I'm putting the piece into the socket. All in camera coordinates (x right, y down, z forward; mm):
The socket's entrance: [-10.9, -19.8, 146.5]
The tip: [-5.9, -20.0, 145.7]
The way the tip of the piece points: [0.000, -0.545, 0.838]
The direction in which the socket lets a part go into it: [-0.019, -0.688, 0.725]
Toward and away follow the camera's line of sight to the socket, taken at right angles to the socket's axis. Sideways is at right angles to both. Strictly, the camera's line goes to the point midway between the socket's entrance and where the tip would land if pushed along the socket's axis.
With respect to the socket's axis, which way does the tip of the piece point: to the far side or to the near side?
Far side
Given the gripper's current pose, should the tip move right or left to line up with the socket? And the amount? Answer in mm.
5 mm left
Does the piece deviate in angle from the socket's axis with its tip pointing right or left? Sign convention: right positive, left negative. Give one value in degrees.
2
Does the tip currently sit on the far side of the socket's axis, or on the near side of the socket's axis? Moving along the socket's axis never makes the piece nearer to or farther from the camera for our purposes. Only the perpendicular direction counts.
Near side
